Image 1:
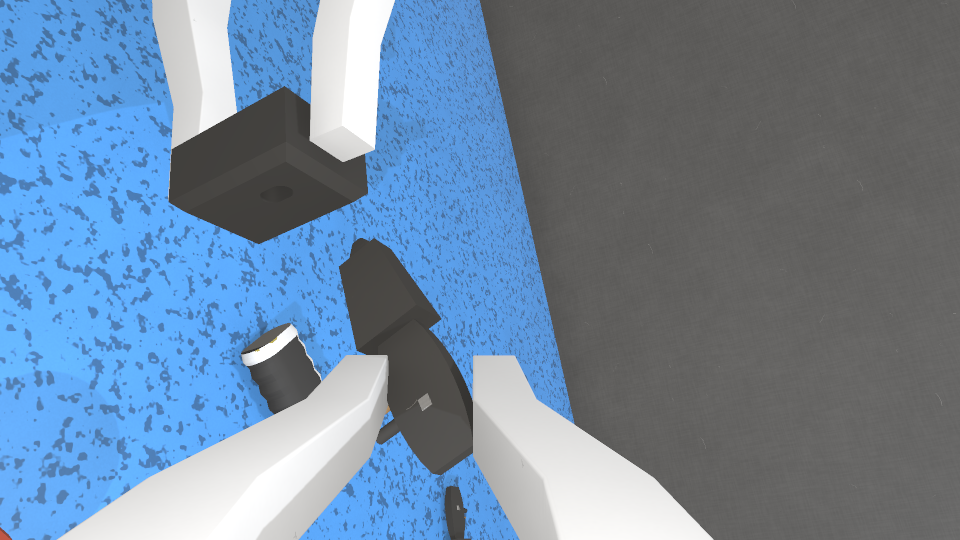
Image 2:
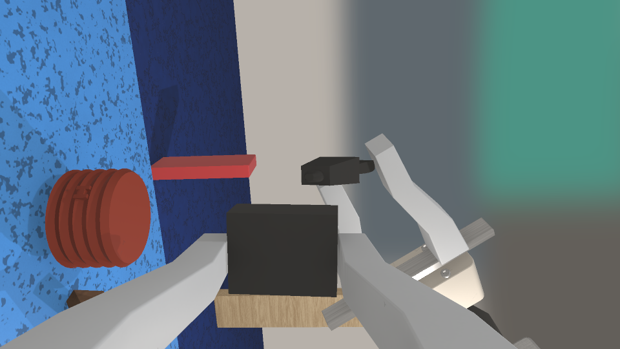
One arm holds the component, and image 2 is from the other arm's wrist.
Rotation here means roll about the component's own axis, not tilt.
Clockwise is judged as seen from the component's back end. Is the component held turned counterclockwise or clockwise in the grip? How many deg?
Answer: counterclockwise, 32°
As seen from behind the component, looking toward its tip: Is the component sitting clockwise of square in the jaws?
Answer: no
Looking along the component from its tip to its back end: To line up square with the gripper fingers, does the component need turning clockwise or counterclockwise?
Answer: counterclockwise
